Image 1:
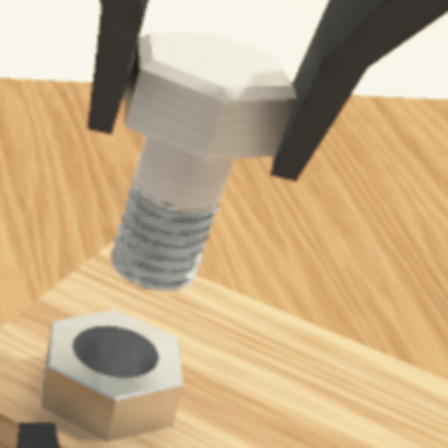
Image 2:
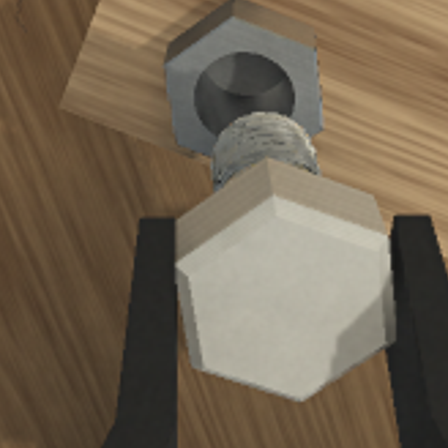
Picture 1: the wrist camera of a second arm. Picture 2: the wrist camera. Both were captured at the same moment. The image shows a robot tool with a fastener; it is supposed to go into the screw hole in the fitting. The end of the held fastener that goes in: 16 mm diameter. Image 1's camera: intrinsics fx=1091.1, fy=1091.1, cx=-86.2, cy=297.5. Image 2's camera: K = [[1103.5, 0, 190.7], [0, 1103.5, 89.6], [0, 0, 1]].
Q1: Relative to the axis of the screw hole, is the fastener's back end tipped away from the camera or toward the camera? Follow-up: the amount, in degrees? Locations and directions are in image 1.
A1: Away, 2°
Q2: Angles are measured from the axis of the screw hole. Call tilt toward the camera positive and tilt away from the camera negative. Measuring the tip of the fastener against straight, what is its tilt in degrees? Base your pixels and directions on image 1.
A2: +2°
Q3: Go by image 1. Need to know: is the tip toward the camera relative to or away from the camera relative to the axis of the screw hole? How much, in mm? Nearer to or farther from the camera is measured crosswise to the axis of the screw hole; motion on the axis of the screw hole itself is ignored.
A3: Toward, 1 mm
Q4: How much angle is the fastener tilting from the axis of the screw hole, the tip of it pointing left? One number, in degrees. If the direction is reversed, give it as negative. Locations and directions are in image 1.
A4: 5
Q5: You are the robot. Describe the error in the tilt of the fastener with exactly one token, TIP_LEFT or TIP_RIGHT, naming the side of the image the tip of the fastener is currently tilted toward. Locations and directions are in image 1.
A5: TIP_LEFT
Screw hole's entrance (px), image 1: (115, 350)
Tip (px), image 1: (151, 269)
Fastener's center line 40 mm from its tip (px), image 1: (215, 65)
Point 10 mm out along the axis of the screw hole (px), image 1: (124, 309)
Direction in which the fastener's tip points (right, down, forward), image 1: [-0.14, 0.82, 0.56]
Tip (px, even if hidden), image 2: (262, 158)
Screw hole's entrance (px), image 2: (244, 99)
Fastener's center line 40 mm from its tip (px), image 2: (287, 304)
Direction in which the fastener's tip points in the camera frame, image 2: [-0.01, -0.37, 0.93]
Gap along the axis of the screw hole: 20 mm
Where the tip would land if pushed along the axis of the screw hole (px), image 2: (264, 103)
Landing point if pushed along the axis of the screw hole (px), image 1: (132, 356)
